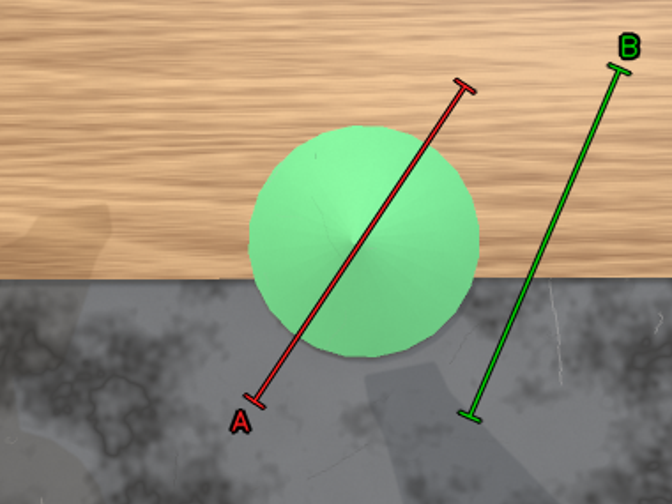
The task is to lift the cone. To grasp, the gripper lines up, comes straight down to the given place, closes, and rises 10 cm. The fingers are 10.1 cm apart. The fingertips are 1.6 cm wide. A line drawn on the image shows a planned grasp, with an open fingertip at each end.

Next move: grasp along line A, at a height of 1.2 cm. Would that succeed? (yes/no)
no
